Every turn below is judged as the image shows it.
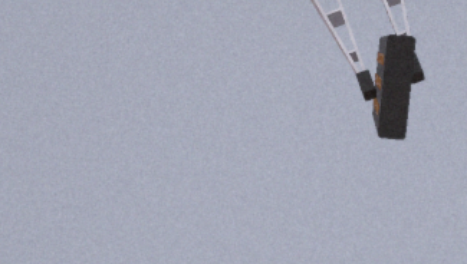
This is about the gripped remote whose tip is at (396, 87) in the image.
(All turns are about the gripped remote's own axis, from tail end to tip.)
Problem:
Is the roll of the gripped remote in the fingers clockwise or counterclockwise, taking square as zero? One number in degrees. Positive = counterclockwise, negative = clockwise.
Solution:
-25
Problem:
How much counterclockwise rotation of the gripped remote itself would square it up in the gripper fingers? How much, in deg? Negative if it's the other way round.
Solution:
25
